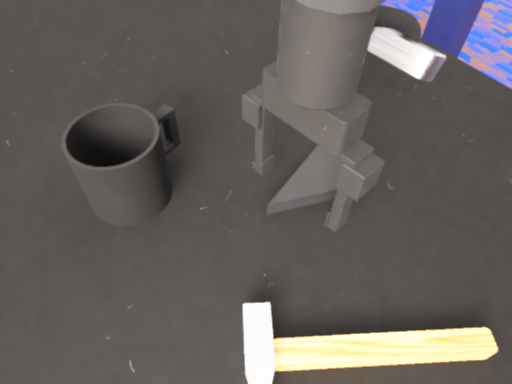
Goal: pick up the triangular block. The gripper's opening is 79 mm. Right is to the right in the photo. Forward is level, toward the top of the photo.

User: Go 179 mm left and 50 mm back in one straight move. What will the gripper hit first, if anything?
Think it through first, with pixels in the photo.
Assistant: Path of the gripper's tip: (297, 195) to (94, 239)
Height above the table: 26 mm to 26 mm
After 88 mm, a finger hits the mug at (153, 145).
Answer: The mug
